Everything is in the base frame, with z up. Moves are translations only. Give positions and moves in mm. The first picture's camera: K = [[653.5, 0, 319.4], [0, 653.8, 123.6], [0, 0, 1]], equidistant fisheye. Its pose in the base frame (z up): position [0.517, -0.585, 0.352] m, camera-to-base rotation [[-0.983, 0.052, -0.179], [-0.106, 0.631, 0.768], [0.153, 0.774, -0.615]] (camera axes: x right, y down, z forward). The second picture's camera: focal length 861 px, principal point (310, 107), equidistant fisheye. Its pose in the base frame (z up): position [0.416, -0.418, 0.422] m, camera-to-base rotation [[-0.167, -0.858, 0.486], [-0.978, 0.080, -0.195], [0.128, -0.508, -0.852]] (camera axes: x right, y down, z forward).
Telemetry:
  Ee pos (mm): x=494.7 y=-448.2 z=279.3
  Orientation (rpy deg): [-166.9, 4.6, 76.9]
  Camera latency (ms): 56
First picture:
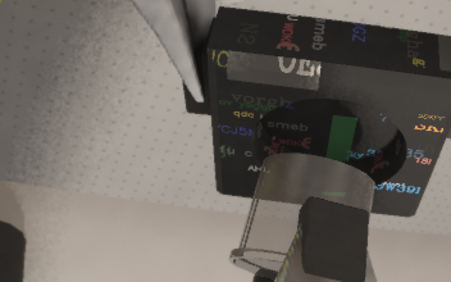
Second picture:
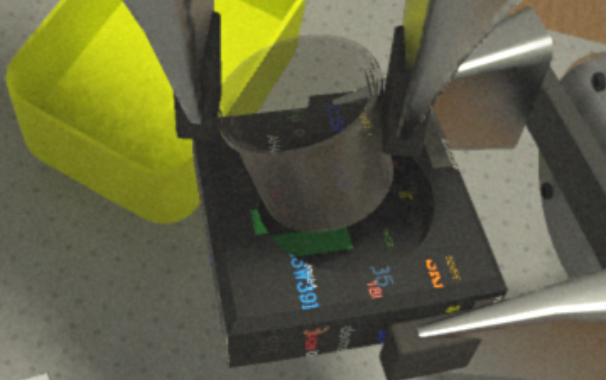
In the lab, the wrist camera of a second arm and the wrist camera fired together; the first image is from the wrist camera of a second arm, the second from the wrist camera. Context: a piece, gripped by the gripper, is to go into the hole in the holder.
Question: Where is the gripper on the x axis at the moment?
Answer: 494.7
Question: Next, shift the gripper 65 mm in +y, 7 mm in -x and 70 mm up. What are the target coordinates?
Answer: x=487.7 y=-383.2 z=349.3
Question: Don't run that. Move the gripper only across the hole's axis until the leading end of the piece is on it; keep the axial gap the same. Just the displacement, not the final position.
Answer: x=-1.5 y=-4.2 z=0.5
